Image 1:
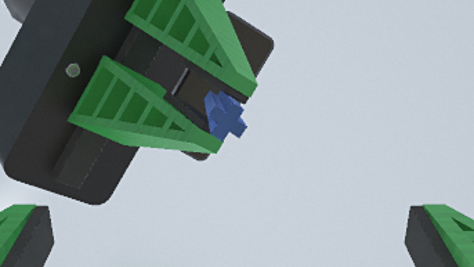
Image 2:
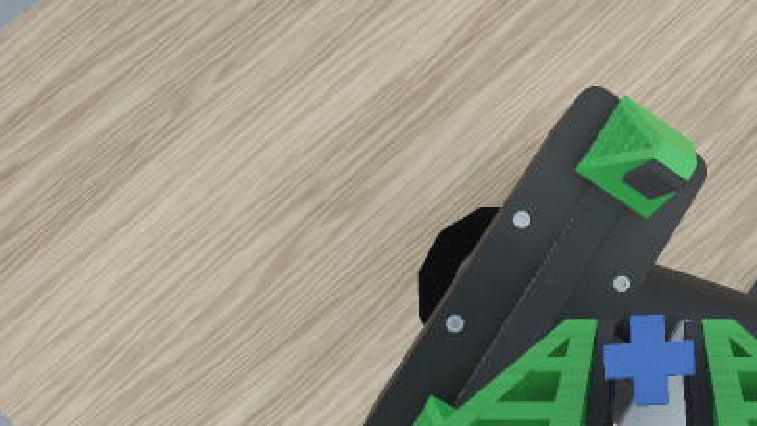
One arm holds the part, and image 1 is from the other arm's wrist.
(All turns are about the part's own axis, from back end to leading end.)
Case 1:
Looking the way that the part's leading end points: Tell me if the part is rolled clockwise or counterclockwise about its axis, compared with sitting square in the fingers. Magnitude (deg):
Counterclockwise, 3°
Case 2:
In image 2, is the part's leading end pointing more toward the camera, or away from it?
Away
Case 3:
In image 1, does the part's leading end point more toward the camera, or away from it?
Toward
